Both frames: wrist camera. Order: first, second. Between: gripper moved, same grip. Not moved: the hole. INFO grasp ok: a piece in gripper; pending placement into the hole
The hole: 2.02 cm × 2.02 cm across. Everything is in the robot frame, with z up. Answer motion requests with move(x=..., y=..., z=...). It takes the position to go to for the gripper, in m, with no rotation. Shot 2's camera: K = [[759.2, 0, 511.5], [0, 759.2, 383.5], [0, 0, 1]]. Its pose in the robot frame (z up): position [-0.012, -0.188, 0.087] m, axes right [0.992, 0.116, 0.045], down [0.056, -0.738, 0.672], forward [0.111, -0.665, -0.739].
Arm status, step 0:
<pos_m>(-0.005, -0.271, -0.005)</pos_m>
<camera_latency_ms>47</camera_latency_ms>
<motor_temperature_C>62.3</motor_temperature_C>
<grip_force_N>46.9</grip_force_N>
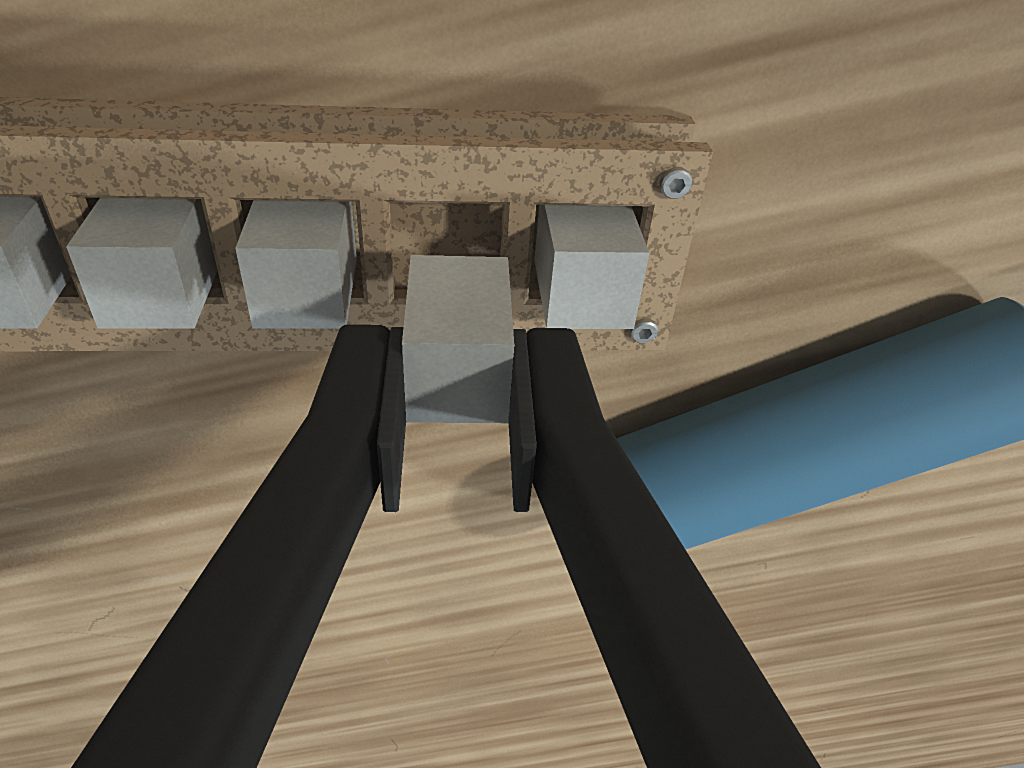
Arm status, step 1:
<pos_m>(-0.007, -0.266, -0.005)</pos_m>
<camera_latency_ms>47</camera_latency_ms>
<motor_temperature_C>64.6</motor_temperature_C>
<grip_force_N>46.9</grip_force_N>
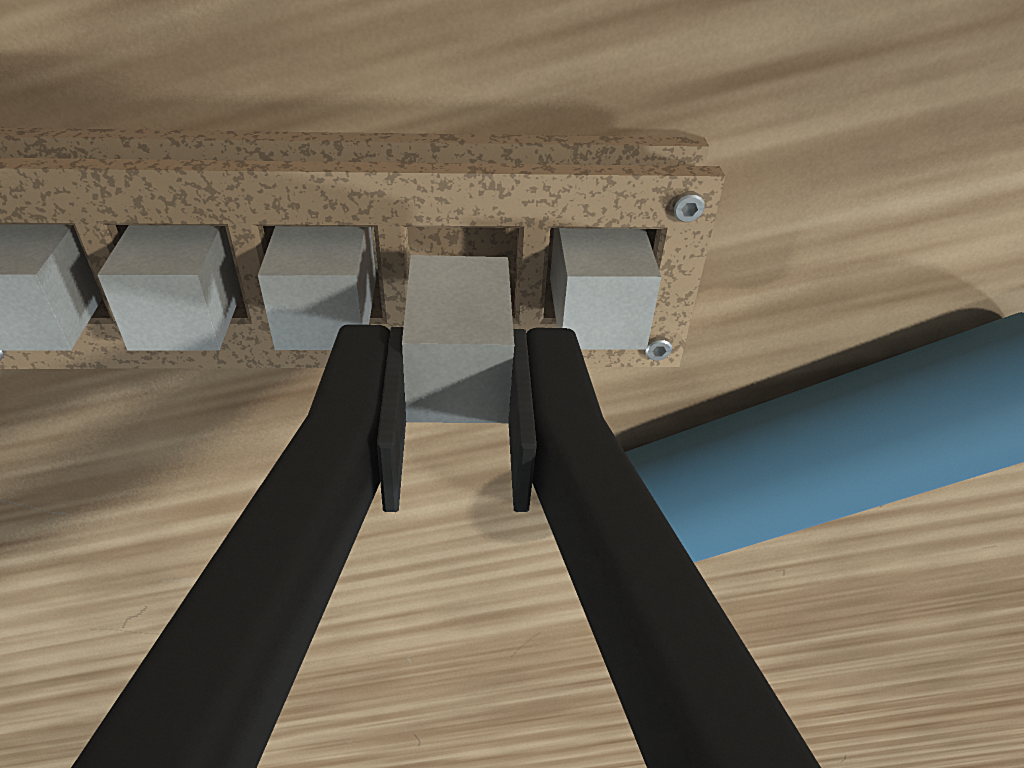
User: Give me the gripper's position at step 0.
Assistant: (-0.005, -0.271, -0.005)
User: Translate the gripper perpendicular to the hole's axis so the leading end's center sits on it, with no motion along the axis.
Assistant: move(x=-0.006, y=-0.269, z=-0.005)
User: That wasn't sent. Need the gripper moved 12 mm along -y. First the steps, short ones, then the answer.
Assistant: Now at (-0.007, -0.266, -0.005)
Move by (0.000, -0.012, 0.000)
x: -0.007 + 0.000 = -0.007
y: -0.266 - 0.012 = -0.278
z: -0.005 + 0.000 = -0.005
Answer: move(x=-0.007, y=-0.278, z=-0.005)
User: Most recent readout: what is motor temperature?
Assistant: 64.6 C
